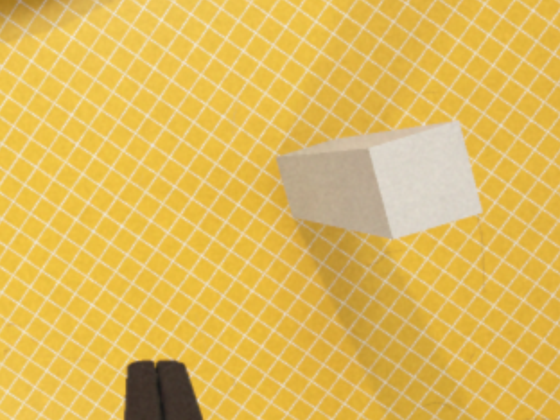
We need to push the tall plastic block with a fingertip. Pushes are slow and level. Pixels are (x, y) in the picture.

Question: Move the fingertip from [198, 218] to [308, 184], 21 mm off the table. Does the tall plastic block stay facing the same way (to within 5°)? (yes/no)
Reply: yes
